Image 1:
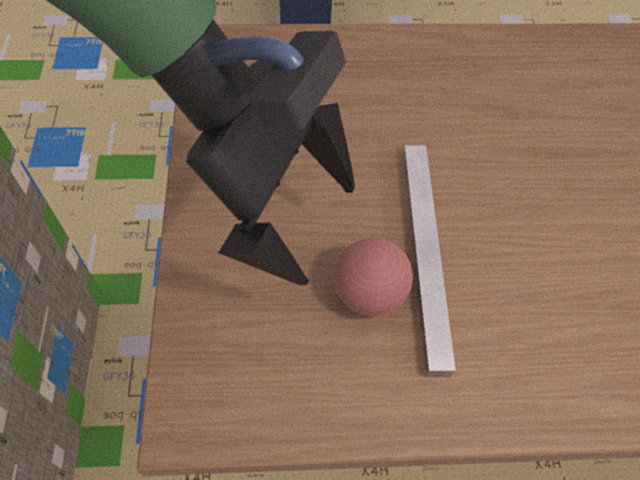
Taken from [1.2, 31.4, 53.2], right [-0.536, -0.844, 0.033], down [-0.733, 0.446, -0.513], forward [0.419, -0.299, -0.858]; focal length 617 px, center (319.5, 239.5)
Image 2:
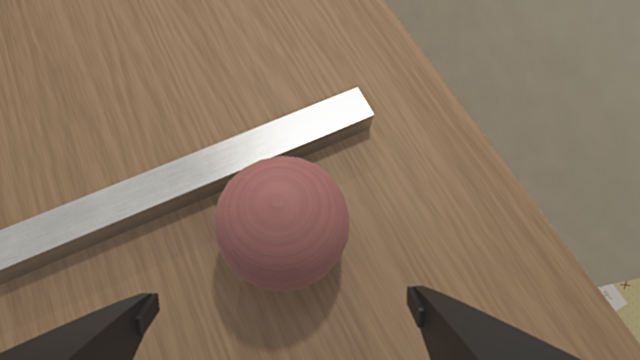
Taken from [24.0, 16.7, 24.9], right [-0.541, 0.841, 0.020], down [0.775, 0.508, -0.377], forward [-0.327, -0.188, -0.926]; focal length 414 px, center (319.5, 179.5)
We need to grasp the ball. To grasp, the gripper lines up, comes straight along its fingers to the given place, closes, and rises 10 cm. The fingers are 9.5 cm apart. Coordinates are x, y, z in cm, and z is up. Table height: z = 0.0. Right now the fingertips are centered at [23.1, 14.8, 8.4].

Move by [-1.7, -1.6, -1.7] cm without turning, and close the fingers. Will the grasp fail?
Yes
